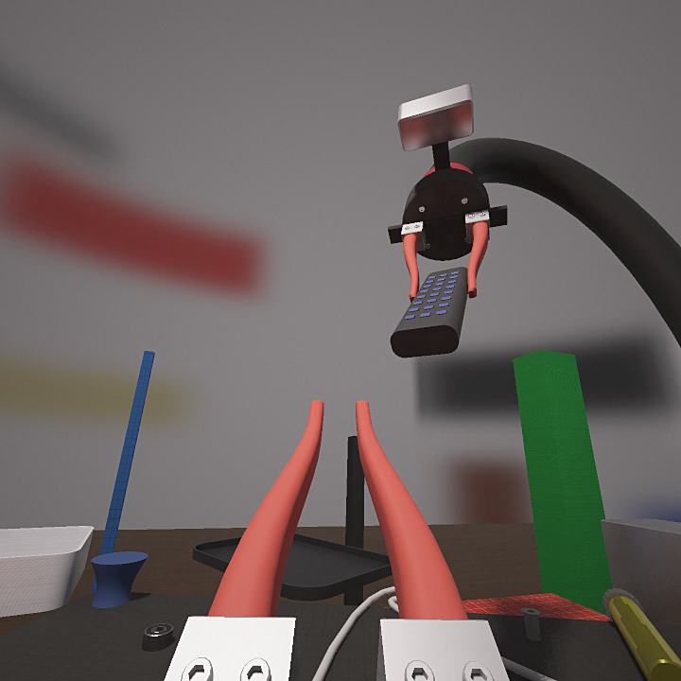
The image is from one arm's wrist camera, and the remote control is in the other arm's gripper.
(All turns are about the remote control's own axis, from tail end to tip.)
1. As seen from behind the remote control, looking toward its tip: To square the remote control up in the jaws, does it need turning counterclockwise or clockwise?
Counterclockwise
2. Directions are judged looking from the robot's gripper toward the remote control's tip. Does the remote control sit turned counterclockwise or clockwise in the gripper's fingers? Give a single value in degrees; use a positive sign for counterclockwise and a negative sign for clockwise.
-5
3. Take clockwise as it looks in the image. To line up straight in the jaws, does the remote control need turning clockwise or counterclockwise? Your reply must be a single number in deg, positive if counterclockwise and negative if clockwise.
-5
